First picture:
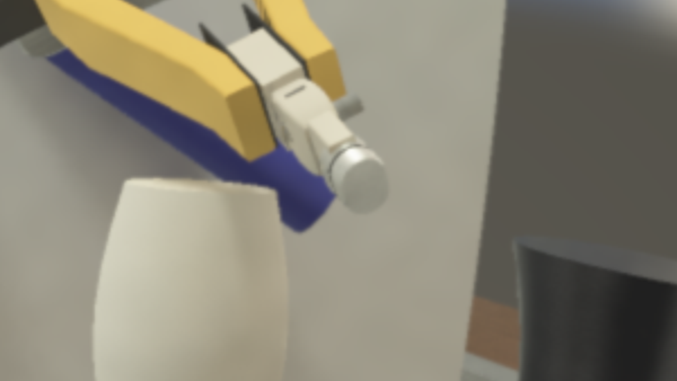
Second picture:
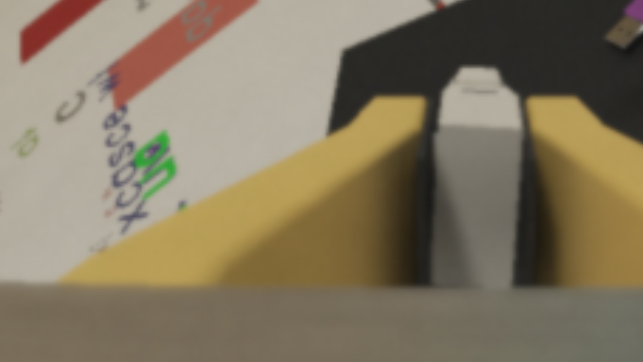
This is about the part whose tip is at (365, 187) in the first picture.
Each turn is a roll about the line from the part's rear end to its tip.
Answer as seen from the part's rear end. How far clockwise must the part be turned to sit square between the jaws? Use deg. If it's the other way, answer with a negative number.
-3.4

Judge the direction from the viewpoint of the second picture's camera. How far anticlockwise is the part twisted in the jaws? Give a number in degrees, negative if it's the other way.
-3.4
